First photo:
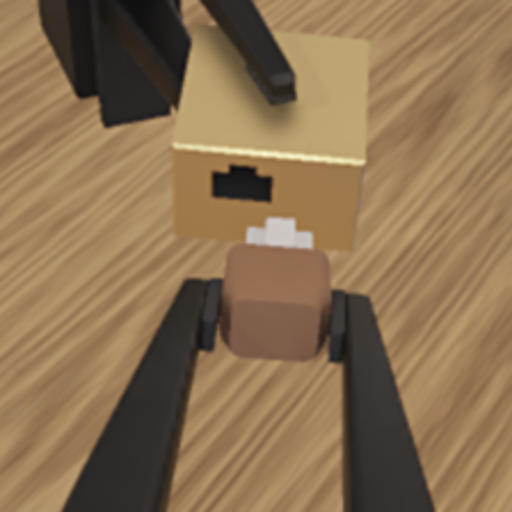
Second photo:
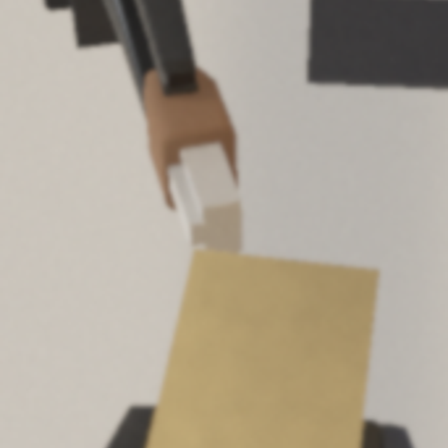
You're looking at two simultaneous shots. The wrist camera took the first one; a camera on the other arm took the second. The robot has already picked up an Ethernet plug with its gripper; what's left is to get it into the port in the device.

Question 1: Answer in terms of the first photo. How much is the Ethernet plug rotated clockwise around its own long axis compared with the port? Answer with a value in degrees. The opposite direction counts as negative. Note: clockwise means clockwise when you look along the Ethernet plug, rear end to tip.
1
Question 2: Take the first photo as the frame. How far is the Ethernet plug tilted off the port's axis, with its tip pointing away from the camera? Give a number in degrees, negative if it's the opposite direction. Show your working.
If it were straight, the Ethernet plug would be seen about 45° from end-on
It's seen about 22° from end-on
Its rear end leans 45 - 22 = 23° nearer to the camera, so its tip points further from the camera
Answer: 23
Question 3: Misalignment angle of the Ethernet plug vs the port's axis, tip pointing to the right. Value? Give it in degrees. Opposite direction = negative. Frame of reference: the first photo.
-1
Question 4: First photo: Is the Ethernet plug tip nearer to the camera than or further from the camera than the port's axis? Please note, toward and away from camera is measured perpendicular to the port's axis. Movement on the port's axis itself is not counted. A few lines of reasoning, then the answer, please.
The first photo: tip at (278, 246), port at (242, 187)
The second photo: tip at (222, 231), port at (261, 320)
Let g be the gap along the axis, d the offset away from the first photo's camera, and s the offset to the right in the first photo
s ≈ 8.2 mm
In the first photo it looks 9.8 mm out along the axis: 0.68 g + 0.74 d - 0.02 s = 9.8
In the second photo it looks -8.7 mm across the axis (right is positive): 0.99 d + 0.15 s = -8.7
Solving: g = 25.6 mm, d = -10.0 mm
Answer: Nearer
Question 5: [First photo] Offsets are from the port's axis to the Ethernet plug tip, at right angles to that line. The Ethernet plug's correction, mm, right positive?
-8.2 mm
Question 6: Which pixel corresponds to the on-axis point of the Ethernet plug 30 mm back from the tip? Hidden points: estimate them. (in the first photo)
(275, 317)
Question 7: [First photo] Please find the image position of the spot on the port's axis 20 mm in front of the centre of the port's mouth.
(232, 257)
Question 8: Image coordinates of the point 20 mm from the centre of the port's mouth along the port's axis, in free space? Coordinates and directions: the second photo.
(278, 224)
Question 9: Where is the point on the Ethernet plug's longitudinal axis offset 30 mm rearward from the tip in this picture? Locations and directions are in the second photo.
(181, 116)
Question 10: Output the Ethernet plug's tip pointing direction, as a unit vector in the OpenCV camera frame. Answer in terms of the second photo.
[0.30, 0.73, -0.62]
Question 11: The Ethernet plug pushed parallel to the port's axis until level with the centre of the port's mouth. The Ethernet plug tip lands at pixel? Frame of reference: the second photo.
(196, 351)
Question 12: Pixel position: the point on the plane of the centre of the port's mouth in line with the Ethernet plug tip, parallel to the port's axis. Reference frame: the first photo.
(287, 154)
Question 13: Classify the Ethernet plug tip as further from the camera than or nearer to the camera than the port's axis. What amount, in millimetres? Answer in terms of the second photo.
Further, 9.9 mm
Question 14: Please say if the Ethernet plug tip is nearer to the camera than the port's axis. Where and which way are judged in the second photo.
No
